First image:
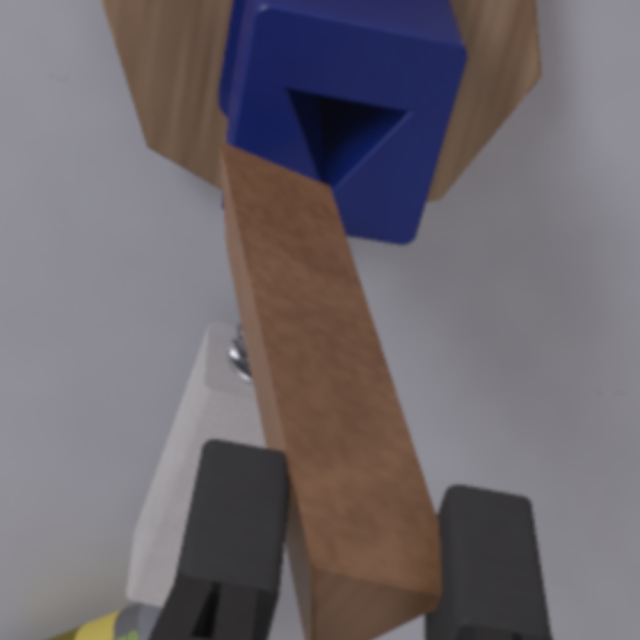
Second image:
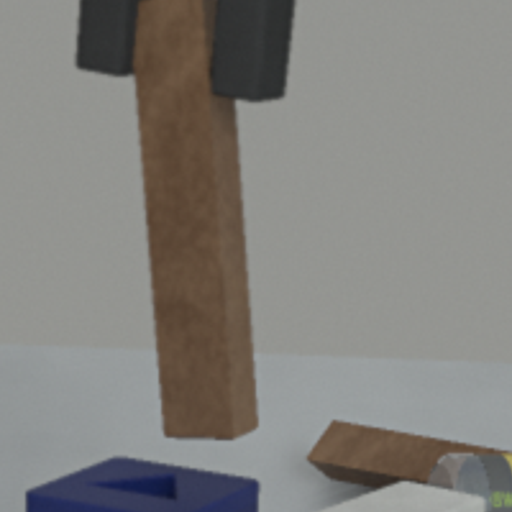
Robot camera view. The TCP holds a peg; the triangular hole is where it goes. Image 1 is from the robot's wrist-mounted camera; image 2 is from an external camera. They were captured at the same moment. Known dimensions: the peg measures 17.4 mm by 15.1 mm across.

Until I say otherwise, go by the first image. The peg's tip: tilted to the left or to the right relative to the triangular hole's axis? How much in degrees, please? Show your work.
Tip at [258, 191]
50 mm back along its center line: [320, 442]
If it were straight, that would be at [252, 414]
The difference has a component of 66.1 px to the right
At about 9.23 px/mm, that's 66.1 / 9.23 = 7.2 mm
Its rear end leans asin(7.2 / 50) = 8° that way, so its tip points to the left
Answer: left, 8°
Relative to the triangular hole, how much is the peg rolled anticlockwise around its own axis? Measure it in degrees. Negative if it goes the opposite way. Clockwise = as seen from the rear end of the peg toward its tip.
-18
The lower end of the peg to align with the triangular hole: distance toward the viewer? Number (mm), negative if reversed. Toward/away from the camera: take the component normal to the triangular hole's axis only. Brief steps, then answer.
The first image: tip at [258, 191], triangular hole at [340, 134]
The second image: tip at [219, 436], triangular hole at [145, 485]
Let g be the gap along the axis, d the offset away from the first image's camera, and s the offset to the right in the first image
s ≈ -11.9 mm
In the first image it looks 6.7 mm out along the axis: 0.43 g + 0.9 d + 0.07 s = 6.7
In the second image it looks 9.1 mm out along the axis: 0.97 g + 0.24 d + 0.07 s = 9.1
Solving: g = 9.3 mm, d = 3.9 mm
Answer: 3.9
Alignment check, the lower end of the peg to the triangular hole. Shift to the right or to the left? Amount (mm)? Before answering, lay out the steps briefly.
Tip at [258, 191], triangular hole at [340, 134]
Gap along the axis ≈ 9.3 mm
Pushed straight in, it lands at [259, 160]
Its miss has a component of 82.1 px to the left
Scale that way ≈ 6.89 px/mm
Offset = 82.1 / 6.89 = 11.9 mm
Answer: right, 11.9 mm
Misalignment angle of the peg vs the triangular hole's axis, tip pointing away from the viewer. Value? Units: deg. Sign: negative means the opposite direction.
-6
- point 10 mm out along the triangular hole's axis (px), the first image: [343, 166]
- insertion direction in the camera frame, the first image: [-0.07, -0.61, 0.79]
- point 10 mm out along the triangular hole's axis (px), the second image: [147, 429]
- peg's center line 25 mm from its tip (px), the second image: [208, 291]
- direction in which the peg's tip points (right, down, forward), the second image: [0.06, 0.98, 0.20]
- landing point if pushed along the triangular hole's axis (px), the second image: [216, 487]
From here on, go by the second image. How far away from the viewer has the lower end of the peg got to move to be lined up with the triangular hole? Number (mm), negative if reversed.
-0.8
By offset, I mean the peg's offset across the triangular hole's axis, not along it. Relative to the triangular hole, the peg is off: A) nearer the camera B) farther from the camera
B
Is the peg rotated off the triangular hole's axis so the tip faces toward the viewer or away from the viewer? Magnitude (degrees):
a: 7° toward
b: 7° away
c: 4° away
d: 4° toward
a
